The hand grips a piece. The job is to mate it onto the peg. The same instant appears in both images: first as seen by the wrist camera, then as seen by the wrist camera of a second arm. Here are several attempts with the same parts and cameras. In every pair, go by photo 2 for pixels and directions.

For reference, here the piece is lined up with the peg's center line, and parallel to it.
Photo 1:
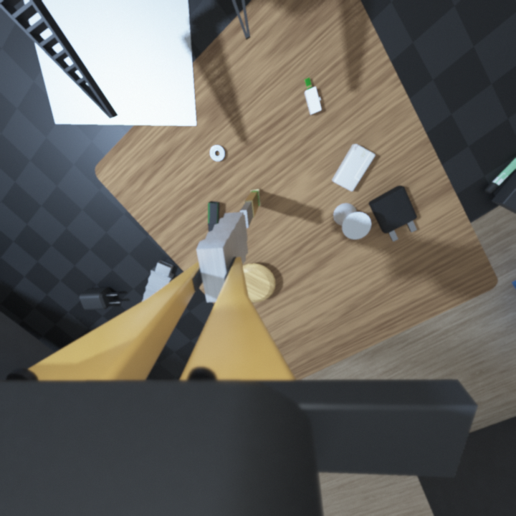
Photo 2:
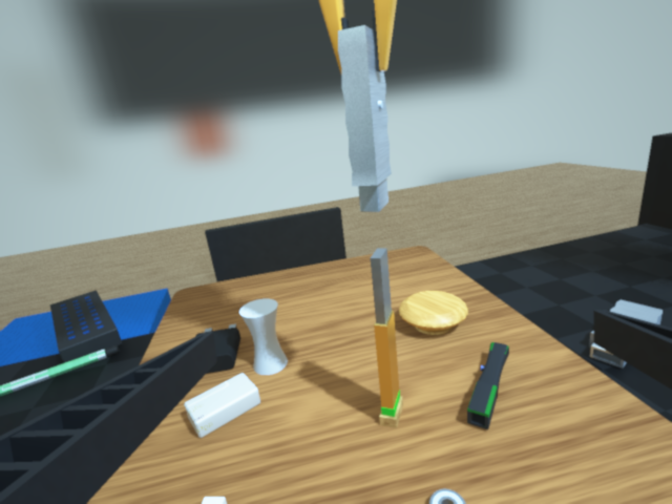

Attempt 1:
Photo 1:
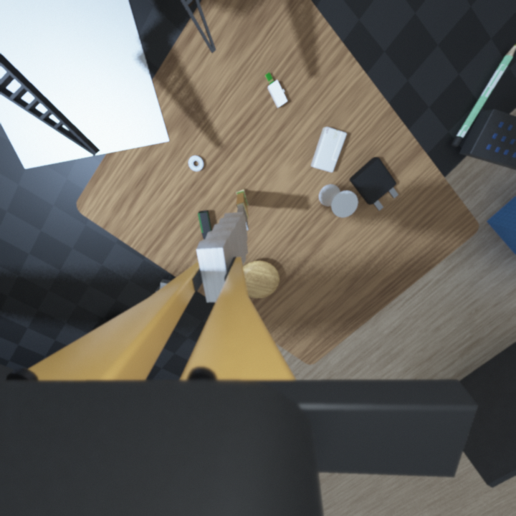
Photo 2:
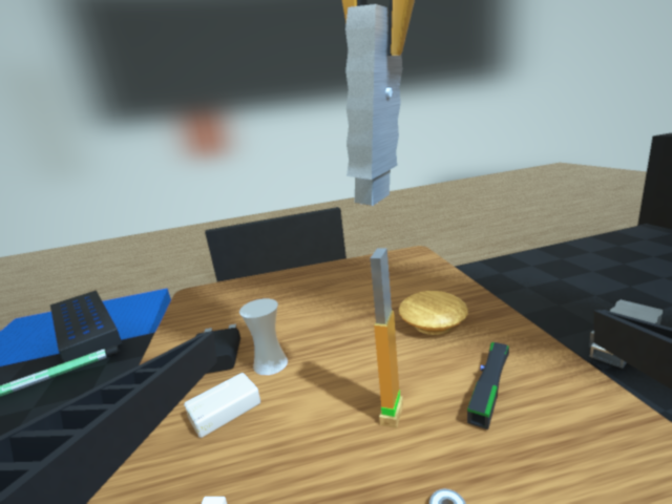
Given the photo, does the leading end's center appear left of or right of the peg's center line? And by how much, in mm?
left, 1 mm
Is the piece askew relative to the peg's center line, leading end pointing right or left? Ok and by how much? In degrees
left, 6°
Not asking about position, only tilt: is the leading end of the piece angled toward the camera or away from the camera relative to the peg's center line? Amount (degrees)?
away, 6°
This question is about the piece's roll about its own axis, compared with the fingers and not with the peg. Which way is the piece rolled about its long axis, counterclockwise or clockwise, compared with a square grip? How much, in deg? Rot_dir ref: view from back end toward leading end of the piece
0°
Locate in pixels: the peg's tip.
(378, 253)

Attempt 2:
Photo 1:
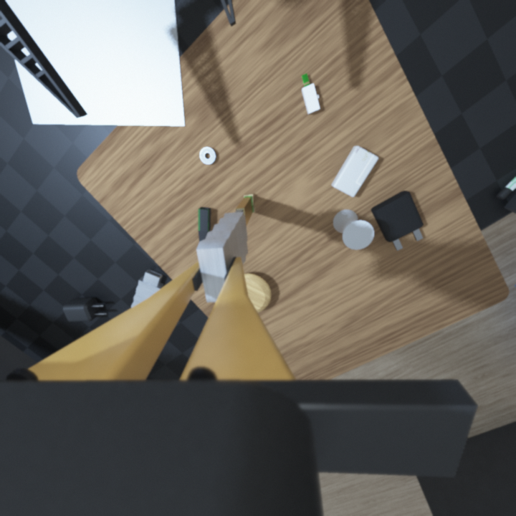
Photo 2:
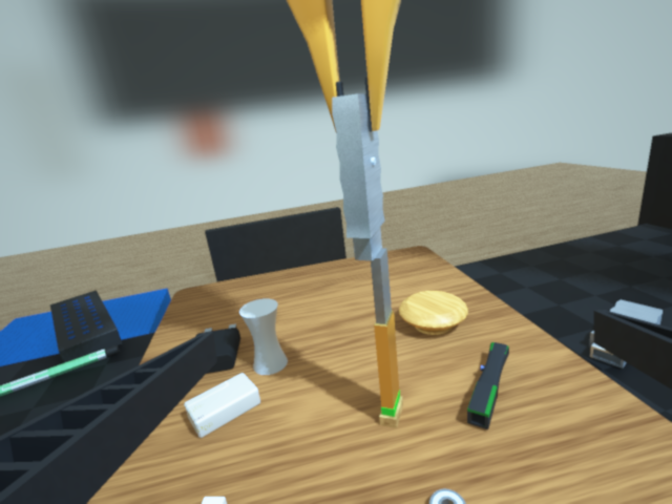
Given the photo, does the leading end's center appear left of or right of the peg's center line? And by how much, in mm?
left, 5 mm
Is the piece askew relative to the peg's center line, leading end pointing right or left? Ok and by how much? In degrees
0°
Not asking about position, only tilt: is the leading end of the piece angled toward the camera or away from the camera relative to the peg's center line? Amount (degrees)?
0°
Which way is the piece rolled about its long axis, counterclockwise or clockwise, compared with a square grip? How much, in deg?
0°
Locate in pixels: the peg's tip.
(378, 253)
